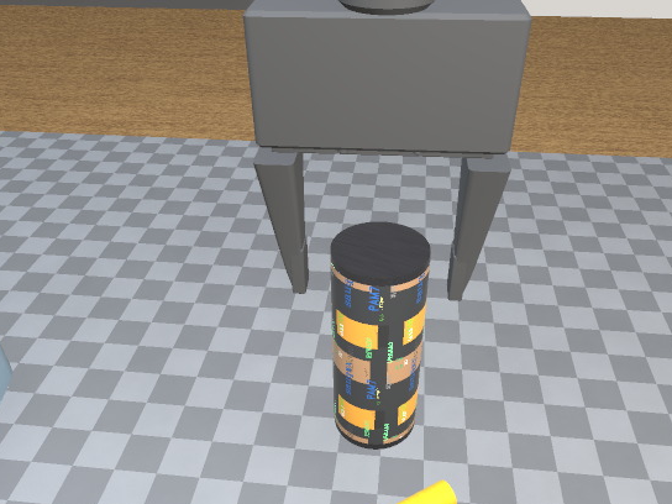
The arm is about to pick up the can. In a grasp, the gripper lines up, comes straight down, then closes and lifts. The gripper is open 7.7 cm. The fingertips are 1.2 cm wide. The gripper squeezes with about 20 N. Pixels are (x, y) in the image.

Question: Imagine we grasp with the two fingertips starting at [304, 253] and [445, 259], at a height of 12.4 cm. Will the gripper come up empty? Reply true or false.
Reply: false
